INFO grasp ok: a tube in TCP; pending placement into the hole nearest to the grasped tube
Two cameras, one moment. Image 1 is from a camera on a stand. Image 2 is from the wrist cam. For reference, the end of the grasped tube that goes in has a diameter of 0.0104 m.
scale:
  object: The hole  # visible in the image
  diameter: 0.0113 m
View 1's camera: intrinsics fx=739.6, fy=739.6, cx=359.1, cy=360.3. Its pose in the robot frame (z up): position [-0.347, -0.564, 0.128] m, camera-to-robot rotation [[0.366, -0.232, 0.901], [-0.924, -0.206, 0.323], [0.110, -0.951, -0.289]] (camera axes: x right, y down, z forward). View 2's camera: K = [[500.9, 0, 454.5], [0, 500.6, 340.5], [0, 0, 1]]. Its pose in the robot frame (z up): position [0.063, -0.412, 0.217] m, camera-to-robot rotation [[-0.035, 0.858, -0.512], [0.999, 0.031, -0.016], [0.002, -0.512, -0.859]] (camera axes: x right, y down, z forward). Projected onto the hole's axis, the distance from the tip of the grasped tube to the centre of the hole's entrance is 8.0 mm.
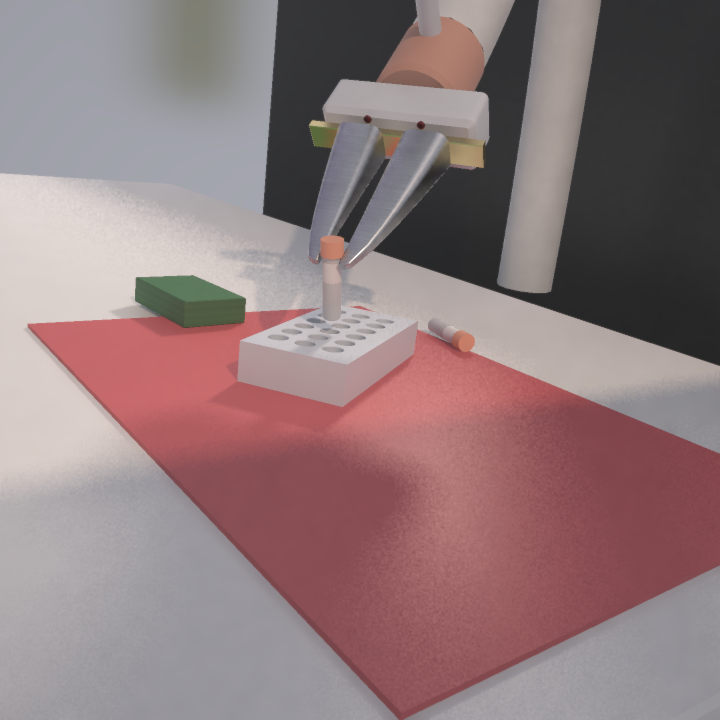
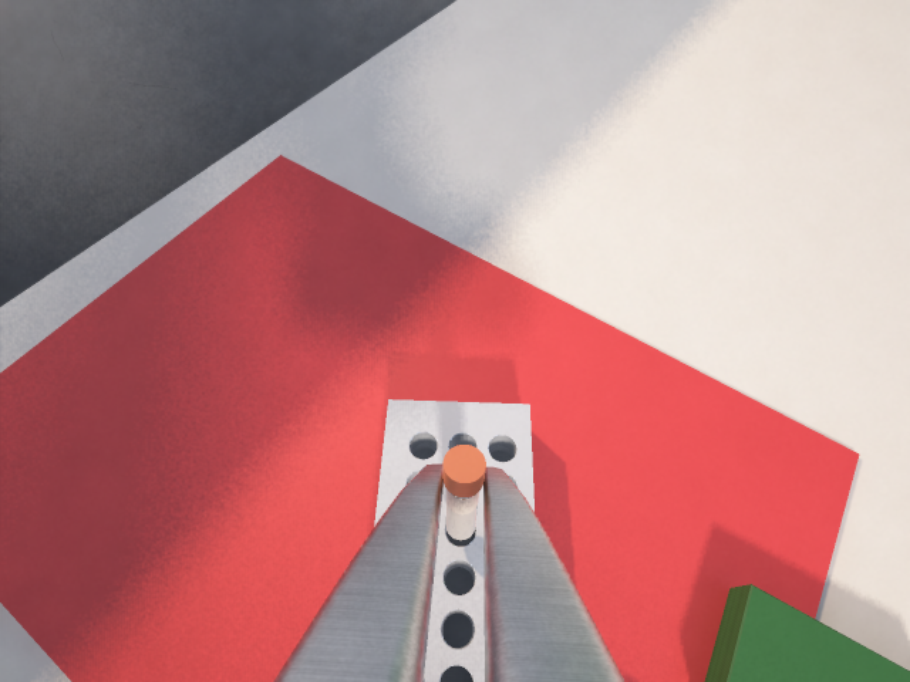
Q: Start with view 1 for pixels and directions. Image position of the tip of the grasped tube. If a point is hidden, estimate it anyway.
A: [331, 317]

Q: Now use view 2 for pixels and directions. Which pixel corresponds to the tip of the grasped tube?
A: [460, 526]

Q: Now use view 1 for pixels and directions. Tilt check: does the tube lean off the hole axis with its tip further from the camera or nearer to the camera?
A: Further

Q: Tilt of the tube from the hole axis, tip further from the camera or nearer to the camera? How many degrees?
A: 10.7° further

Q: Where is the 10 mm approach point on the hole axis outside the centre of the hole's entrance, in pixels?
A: [331, 314]

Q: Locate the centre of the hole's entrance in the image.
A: [329, 331]

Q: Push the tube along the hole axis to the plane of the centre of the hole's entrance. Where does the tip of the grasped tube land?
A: [330, 331]

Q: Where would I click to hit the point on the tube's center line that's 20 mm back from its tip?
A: [331, 284]

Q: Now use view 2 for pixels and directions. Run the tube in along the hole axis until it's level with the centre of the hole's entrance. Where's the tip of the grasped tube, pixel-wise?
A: [460, 530]

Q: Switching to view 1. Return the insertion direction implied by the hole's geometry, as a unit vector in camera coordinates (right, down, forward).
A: [-0.11, 0.95, 0.29]

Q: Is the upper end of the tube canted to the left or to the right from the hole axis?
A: Left

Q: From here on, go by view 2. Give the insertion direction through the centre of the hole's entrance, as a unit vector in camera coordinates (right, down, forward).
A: [0.00, 0.51, 0.86]

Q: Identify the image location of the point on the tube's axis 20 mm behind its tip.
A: [462, 502]

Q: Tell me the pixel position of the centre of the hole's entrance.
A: [460, 530]
